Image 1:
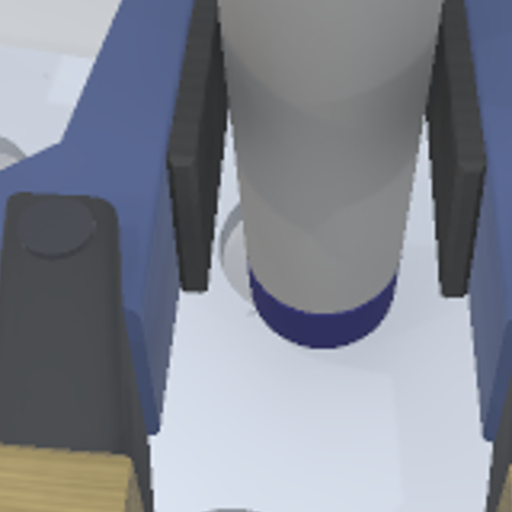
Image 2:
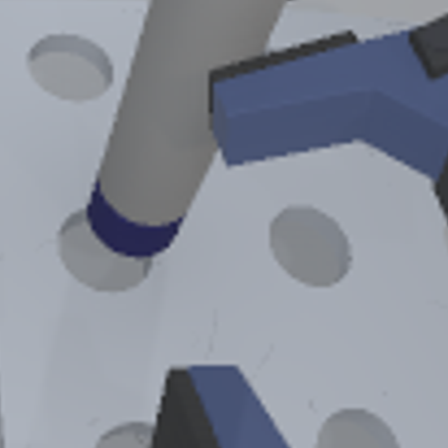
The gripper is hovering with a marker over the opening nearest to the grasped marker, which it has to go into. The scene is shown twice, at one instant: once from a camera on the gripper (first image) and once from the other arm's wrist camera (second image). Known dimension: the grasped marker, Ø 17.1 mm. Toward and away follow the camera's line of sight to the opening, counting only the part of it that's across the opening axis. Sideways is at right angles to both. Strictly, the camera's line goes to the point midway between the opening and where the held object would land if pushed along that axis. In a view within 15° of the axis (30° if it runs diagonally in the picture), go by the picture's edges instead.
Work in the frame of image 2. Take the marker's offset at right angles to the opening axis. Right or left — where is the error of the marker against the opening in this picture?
Right
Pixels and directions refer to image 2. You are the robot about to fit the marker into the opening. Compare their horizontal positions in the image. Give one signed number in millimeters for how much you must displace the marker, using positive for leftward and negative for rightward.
+2.0 mm
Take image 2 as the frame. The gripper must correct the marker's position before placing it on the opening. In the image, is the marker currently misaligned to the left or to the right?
To the right
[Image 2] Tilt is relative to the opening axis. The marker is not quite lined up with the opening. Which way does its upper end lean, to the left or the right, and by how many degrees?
To the left, 2°
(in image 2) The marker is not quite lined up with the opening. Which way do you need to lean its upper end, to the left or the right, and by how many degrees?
To the right, 2°
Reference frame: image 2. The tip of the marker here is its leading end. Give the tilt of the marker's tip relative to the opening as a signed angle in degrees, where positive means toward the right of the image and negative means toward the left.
+2°
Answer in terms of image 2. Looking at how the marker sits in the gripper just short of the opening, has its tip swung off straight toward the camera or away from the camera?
Its tip has swung 2° away from the camera.
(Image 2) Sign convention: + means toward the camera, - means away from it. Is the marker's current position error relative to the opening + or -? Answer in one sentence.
The error is -.
